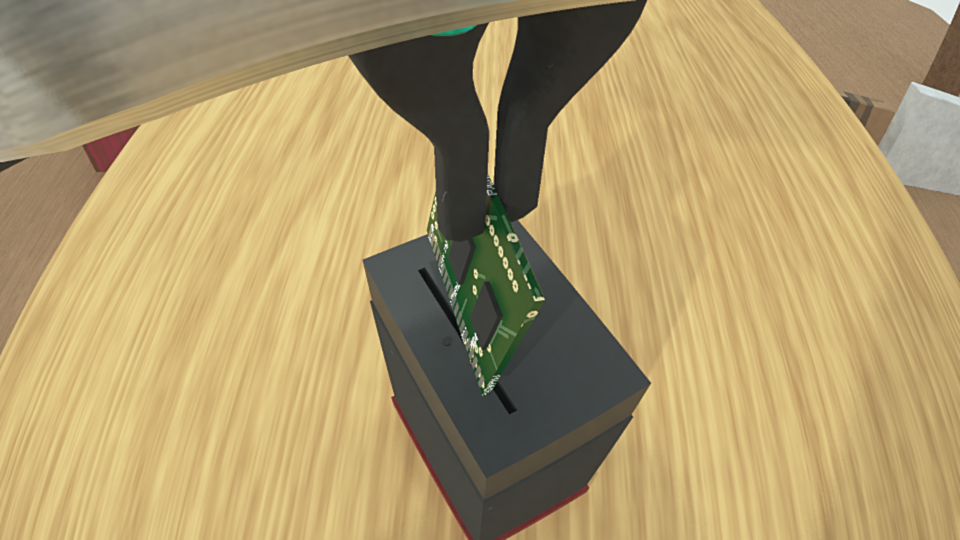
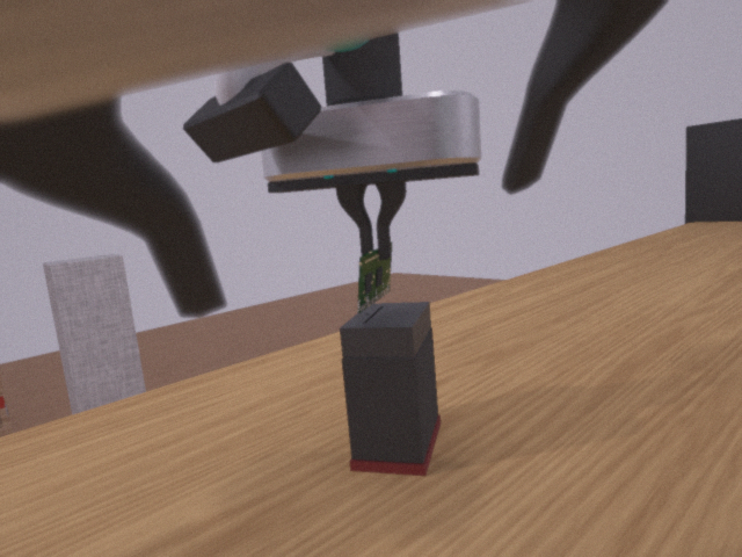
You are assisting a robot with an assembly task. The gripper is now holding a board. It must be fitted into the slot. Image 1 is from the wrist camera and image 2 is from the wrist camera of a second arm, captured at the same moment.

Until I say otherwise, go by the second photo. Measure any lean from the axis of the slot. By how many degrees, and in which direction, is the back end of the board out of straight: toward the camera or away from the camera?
9°, toward the camera
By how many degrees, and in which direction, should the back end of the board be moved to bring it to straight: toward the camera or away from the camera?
9°, away from the camera
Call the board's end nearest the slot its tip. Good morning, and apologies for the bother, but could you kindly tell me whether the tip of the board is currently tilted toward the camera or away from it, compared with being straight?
Away
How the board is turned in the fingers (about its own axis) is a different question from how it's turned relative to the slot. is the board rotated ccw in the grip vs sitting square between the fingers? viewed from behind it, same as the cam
no
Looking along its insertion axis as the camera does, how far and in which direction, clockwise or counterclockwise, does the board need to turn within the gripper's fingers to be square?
It needs to turn 11° counterclockwise in the fingers.
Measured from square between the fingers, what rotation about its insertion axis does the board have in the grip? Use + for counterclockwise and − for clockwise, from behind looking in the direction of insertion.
-11°
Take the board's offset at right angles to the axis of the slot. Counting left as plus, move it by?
1 mm
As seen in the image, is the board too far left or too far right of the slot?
Too far right
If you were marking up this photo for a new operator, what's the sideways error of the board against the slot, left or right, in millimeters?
Right, 1 mm
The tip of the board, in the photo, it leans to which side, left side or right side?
left
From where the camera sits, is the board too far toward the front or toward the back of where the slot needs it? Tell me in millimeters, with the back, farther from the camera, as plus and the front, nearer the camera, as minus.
+3 mm
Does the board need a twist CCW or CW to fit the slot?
It needs an 11° twist CCW.
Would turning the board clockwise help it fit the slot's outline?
No.
